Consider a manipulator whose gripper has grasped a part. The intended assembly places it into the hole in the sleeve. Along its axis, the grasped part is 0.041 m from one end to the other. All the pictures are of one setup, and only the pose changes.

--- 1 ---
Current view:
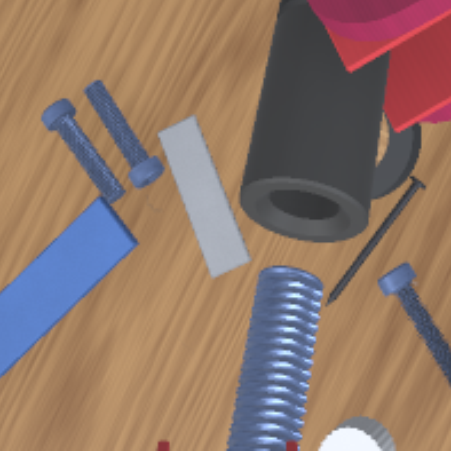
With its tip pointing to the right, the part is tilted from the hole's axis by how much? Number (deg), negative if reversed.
0
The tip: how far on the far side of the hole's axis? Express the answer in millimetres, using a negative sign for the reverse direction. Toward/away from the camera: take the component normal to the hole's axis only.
0.0
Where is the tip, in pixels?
(291, 279)
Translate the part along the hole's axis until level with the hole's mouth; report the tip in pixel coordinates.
(302, 213)

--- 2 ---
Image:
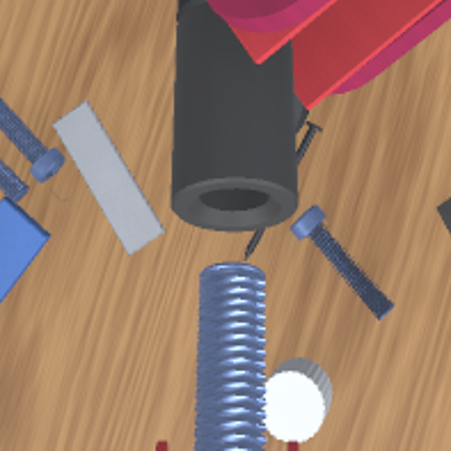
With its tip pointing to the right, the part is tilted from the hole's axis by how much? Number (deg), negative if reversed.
1
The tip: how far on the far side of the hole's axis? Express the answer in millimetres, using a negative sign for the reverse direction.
-4.1
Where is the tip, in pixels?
(232, 274)
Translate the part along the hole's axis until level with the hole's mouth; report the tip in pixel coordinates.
(232, 194)

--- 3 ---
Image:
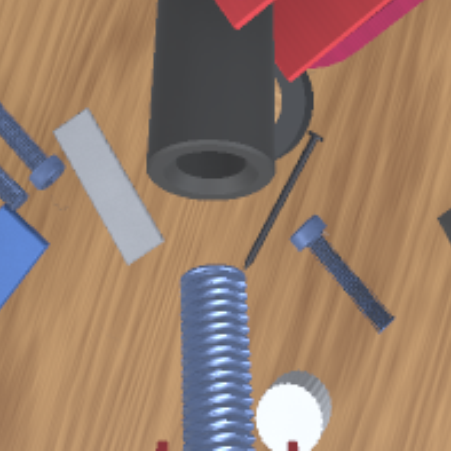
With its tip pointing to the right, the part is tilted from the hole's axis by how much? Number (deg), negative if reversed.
-3
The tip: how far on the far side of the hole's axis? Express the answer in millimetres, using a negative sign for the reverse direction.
1.3
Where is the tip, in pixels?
(213, 277)
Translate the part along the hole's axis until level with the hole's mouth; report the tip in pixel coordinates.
(215, 178)

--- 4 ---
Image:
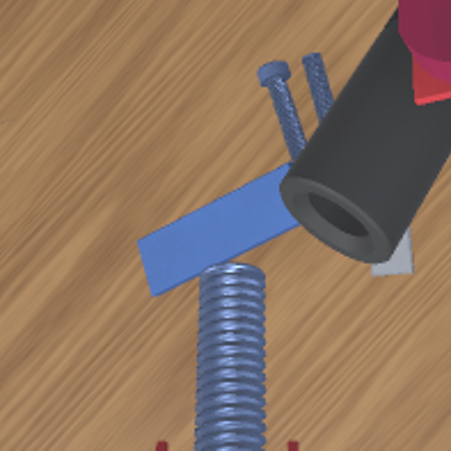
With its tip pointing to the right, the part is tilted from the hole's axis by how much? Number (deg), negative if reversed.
-32
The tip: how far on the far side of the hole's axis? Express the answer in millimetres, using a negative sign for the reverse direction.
-2.0
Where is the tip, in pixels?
(232, 274)
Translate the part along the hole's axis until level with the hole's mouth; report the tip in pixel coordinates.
(290, 186)

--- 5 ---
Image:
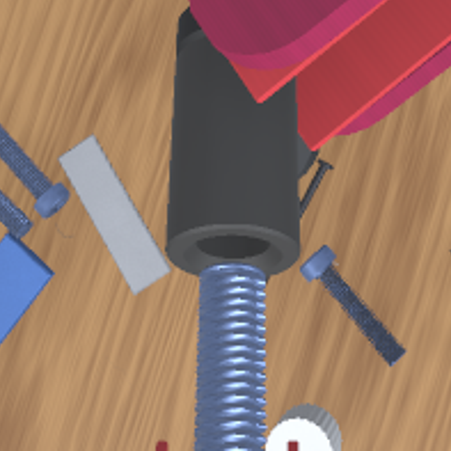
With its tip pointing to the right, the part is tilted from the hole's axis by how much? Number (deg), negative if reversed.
0
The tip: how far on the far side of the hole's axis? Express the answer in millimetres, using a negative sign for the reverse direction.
0.0
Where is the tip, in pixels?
(232, 274)
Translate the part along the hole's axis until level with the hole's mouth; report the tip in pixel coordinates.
(232, 255)

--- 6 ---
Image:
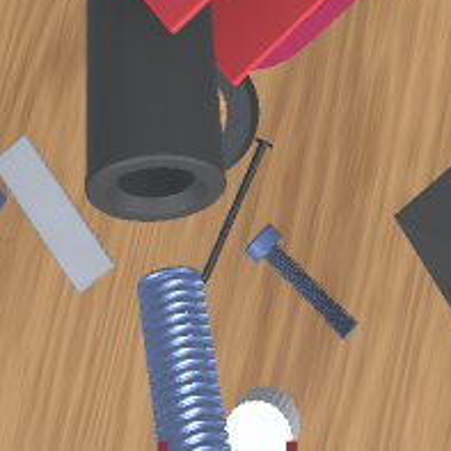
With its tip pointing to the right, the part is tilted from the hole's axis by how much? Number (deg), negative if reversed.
-6
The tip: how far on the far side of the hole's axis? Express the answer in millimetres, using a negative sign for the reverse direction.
10.6
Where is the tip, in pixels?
(169, 280)
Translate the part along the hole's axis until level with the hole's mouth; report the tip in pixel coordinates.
(167, 231)

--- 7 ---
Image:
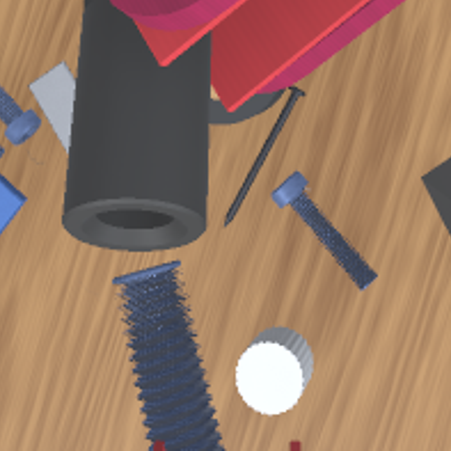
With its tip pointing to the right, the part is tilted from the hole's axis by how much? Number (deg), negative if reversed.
-17
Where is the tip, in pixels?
(146, 269)
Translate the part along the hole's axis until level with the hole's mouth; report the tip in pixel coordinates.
(148, 228)

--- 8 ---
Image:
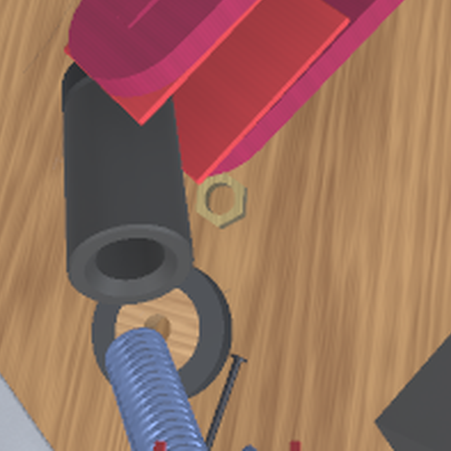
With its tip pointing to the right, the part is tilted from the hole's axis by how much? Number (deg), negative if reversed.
-10
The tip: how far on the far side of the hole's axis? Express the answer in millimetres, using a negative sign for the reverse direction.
5.6
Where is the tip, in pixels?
(135, 353)
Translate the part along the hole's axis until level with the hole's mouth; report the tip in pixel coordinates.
(131, 295)
